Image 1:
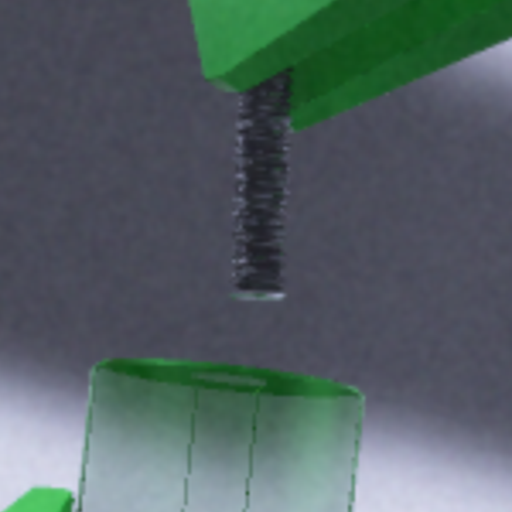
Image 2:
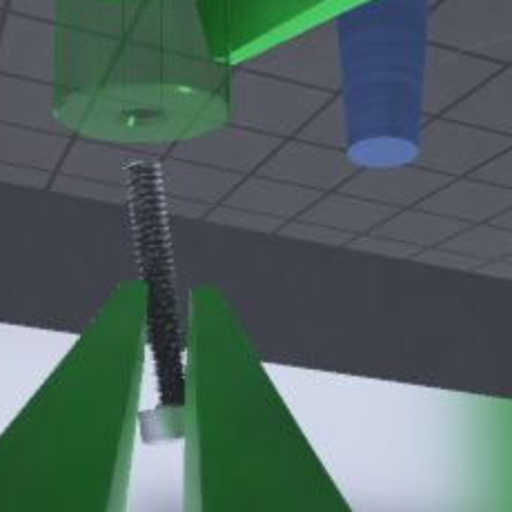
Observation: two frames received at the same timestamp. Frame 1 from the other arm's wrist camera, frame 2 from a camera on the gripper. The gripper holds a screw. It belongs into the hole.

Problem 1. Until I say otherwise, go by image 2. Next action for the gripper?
Swing the screw's back end 8° left, pivoting on its tip. Move the screw 2 mm away from the camera. Then push it straight in.
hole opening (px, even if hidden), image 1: (228, 379)
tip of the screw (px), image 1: (257, 299)
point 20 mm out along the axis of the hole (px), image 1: (258, 102)
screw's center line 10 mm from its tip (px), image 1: (262, 155)
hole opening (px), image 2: (142, 118)
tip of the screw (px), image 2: (141, 164)
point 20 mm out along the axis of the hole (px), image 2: (141, 299)
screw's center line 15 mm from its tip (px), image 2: (160, 303)
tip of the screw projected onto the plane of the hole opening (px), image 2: (141, 112)
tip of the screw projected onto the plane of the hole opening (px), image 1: (249, 379)
